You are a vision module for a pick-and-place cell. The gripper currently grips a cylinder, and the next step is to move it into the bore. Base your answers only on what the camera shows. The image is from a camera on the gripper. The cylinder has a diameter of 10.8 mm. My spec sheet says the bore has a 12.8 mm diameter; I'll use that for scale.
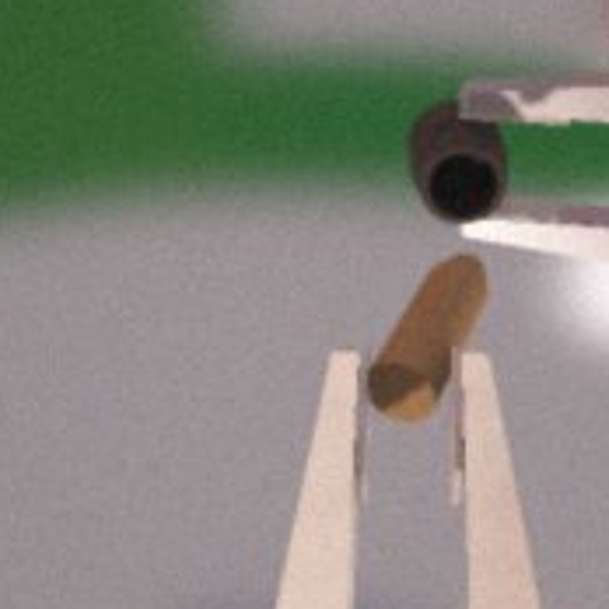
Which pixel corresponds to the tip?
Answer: (467, 269)
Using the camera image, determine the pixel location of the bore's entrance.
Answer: (463, 185)
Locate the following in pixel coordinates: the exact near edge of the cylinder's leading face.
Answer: (463, 253)
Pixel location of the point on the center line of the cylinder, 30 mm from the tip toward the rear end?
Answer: (408, 376)
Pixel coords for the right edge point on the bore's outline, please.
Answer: (497, 179)
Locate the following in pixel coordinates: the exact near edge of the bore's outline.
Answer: (457, 153)
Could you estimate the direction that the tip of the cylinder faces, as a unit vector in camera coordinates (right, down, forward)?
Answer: [0.36, -0.58, 0.73]
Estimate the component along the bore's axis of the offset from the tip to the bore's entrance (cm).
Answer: 1.81 cm
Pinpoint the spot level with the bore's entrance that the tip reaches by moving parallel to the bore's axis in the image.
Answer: (459, 225)
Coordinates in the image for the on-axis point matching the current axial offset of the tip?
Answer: (472, 226)
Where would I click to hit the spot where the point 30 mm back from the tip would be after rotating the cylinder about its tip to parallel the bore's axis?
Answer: (484, 365)
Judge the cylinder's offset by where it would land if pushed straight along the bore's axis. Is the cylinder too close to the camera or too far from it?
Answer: Too far
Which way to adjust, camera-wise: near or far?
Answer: Near.
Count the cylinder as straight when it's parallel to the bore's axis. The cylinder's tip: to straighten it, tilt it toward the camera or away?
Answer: Away, by 2°.
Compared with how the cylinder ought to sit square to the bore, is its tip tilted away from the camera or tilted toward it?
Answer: Toward it
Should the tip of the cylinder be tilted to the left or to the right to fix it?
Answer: The tip should be tilted to the left.
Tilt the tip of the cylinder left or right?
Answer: Left
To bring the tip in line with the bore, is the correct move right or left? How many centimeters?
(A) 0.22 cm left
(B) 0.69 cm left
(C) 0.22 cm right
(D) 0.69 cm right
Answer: C
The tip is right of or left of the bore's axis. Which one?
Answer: left
